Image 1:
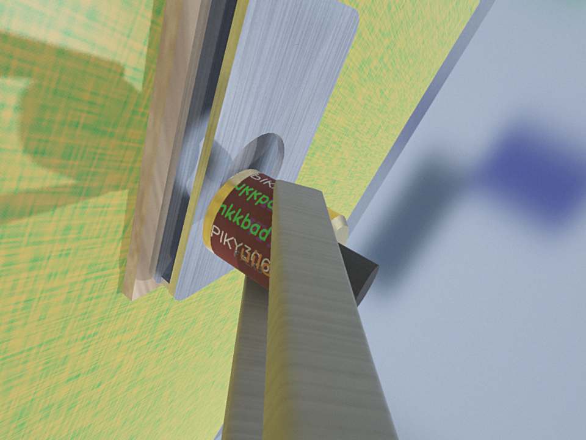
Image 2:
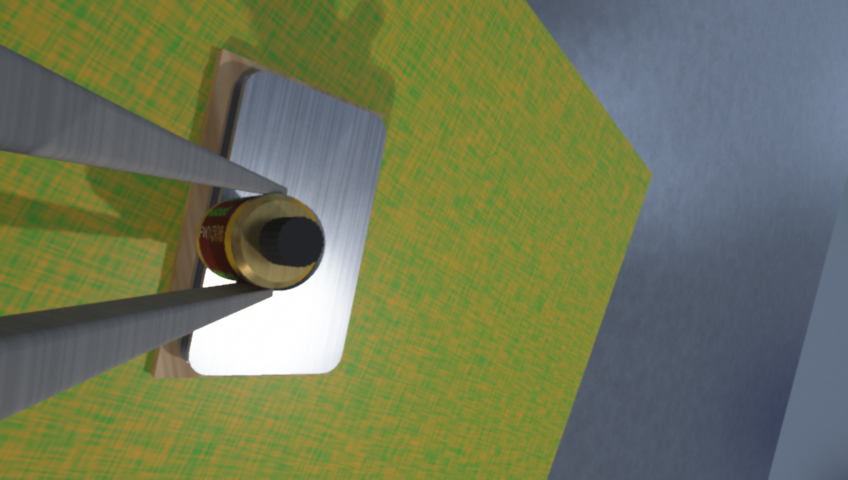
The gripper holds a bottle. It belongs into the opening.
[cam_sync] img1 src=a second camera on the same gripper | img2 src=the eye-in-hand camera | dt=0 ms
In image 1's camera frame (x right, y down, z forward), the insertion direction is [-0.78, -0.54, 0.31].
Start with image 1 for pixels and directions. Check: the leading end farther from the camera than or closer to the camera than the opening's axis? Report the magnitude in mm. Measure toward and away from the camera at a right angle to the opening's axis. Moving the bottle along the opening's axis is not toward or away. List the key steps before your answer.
Image 1: leading end at (231, 208), opening at (252, 178)
Image 2: leading end at (237, 239), opening at (283, 245)
Let g be the gap along the axis, d the offset away from image 1's camera, and s the offset downward in image 1
s ≈ 11.9 mm
In image 1 it looks -0.3 mm out along the axis: 0.89 g + 0.46 d - 0.02 s = -0.3
In image 2 it looks -15.0 mm out along the axis: 0.44 g + 0.8 d - 0.41 s = -15.0
Solving: g = 9.0 mm, d = -17.6 mm
Answer: closer, 17.6 mm
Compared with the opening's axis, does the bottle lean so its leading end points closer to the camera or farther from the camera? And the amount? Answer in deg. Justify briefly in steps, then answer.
If it were straight, the bottle would be seen about 63° from end-on
It's seen about 59° from end-on
Its tail end leans 63 - 59 = 4° closer to the camera, so its leading end points farther from the camera
Answer: farther, 4 degrees
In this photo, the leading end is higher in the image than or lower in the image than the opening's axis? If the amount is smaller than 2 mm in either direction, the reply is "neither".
lower
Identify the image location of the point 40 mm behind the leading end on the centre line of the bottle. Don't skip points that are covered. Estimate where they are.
(347, 278)
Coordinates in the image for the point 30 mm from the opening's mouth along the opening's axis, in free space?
(321, 225)
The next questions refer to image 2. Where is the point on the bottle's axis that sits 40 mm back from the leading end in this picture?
(292, 241)
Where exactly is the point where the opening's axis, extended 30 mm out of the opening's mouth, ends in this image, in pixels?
(323, 256)
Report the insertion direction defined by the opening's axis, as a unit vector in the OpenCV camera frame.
[-0.65, -0.12, 0.75]
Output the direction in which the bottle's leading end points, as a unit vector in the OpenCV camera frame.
[-0.66, -0.01, 0.75]
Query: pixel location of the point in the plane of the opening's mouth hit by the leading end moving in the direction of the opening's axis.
(227, 236)
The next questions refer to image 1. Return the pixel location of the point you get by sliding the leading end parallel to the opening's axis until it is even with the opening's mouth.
(209, 193)
